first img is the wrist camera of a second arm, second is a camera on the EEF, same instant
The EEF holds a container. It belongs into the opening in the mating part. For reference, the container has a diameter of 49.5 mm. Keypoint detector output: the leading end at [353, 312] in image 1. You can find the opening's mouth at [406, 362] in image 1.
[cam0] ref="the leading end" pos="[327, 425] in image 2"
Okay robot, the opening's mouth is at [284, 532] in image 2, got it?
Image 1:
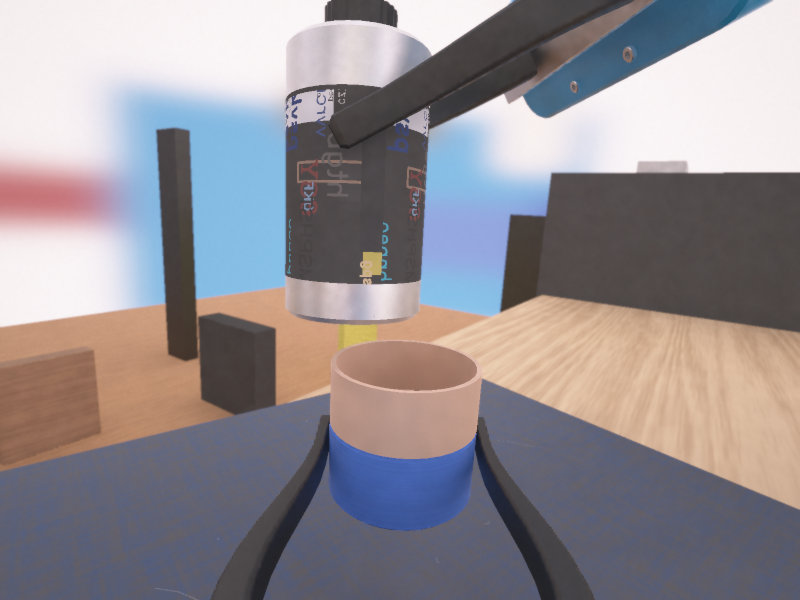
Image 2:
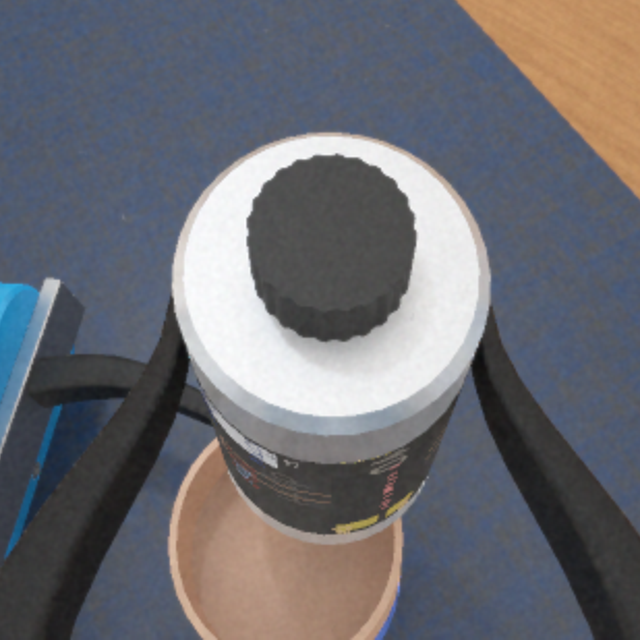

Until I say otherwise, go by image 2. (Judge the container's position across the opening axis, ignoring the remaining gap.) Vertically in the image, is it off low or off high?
High
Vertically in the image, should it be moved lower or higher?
Lower
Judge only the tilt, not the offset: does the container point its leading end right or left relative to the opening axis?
left
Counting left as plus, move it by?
11.3 mm
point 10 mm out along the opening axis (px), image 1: [407, 335]
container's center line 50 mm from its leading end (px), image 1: [356, 174]
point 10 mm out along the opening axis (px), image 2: [280, 524]
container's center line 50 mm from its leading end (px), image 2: [329, 352]
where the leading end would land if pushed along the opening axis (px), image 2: [331, 443]
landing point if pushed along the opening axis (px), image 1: [351, 352]
